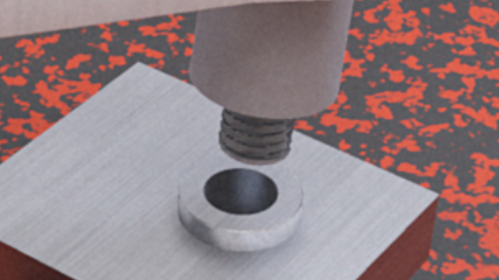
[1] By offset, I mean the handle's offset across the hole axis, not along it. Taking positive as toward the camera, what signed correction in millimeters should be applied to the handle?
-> -7.1 mm
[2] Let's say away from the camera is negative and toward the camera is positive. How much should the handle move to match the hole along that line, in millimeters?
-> -7.1 mm
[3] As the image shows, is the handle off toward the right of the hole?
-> Yes
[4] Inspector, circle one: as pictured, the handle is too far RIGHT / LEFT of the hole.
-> Right
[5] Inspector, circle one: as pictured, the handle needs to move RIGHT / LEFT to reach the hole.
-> Left
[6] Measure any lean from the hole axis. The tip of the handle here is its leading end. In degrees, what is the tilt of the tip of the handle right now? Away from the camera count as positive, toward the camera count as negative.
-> -6°
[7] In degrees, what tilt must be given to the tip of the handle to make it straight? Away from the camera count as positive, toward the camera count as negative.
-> +6°
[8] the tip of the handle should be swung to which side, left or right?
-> right
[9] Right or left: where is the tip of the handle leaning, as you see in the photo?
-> left
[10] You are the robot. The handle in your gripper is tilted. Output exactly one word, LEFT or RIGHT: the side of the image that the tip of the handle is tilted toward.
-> LEFT
